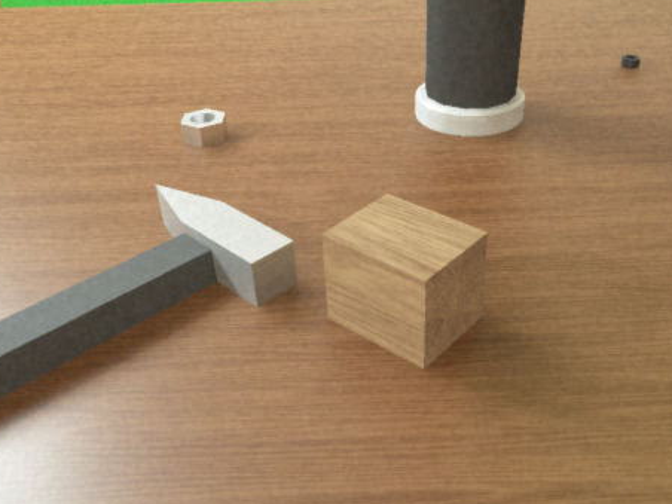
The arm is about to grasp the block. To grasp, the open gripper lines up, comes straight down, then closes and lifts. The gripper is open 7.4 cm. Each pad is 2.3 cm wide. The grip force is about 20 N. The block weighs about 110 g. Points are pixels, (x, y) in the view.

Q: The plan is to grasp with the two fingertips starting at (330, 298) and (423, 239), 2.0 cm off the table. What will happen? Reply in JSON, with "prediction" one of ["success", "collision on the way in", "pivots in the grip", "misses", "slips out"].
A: {"prediction": "success"}
